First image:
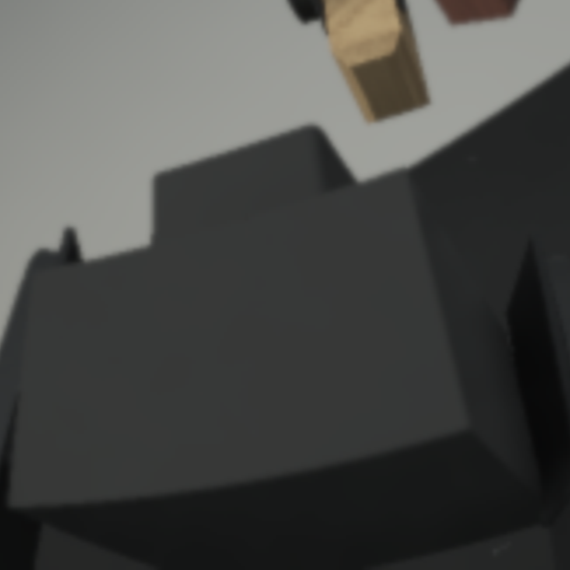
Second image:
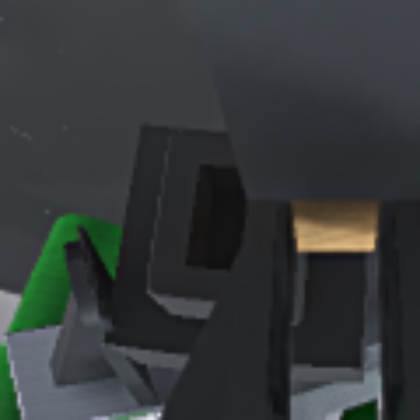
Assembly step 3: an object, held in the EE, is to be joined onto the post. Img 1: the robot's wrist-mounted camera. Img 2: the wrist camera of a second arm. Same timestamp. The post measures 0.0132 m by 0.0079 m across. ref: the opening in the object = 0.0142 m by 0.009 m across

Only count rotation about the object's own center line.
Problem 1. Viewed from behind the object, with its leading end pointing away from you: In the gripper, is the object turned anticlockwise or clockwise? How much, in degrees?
23.4° anticlockwise

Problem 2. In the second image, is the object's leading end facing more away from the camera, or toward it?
toward
